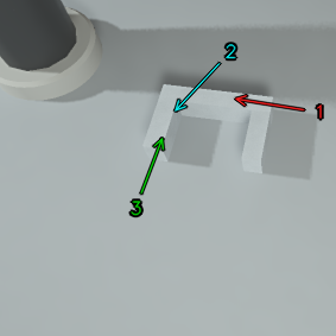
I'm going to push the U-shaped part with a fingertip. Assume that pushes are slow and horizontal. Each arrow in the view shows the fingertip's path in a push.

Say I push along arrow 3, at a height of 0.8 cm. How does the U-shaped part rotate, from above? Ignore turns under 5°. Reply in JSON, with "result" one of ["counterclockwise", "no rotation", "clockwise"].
{"result": "clockwise"}
